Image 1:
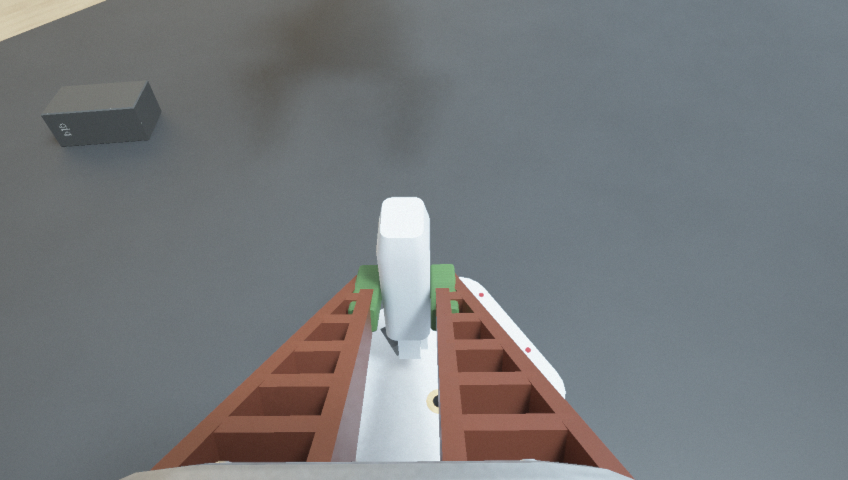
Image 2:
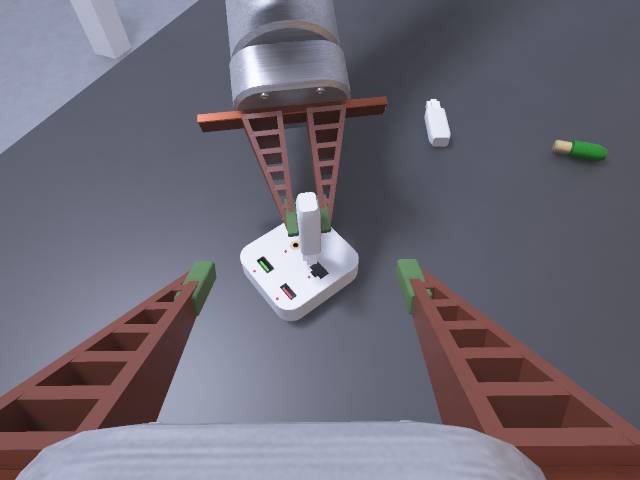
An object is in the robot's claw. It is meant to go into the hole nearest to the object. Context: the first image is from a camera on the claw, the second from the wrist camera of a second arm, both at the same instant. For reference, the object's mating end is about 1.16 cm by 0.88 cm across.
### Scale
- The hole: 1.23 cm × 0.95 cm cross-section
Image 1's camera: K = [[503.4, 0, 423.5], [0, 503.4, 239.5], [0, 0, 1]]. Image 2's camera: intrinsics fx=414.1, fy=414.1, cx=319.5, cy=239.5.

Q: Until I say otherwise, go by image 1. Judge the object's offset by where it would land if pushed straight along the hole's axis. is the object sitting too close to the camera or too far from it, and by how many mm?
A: too close to the camera, 7 mm
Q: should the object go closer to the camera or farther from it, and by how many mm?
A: farther from the camera, 7 mm
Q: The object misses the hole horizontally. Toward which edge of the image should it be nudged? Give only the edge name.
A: left
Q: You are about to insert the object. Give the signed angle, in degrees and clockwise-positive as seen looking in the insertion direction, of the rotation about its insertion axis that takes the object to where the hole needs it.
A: -31°
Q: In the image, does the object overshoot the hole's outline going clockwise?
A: Yes.
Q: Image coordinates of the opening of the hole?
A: [397, 337]
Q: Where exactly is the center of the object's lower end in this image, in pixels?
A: [410, 343]
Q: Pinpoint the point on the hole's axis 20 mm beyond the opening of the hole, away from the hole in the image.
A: [394, 301]
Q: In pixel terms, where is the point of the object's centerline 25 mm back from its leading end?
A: [407, 295]
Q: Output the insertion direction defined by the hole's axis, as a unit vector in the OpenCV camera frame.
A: [0.02, 0.69, 0.72]
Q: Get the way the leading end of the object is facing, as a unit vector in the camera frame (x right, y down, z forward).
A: [0.02, 0.69, 0.72]
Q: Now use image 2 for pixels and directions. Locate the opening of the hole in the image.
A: [319, 270]
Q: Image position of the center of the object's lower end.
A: [310, 257]
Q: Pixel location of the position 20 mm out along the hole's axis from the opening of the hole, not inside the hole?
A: [318, 253]
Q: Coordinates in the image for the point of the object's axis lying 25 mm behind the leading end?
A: [309, 234]
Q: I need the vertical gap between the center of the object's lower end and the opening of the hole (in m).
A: 0.007
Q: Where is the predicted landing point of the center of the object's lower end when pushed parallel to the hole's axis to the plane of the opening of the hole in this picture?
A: [311, 262]
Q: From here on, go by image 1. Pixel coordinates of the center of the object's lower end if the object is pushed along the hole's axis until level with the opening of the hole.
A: [411, 354]
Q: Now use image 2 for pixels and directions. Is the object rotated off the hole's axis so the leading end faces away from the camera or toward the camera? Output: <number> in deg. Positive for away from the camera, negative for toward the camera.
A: 0
